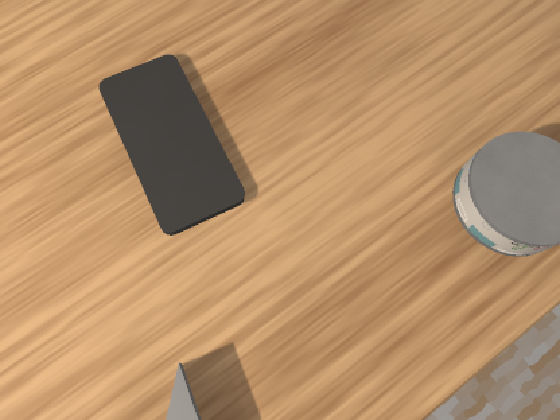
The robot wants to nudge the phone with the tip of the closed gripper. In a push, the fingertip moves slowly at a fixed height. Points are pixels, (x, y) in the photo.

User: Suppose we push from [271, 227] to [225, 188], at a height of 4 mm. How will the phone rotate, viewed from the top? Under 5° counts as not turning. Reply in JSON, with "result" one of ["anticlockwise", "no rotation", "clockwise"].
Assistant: {"result": "no rotation"}
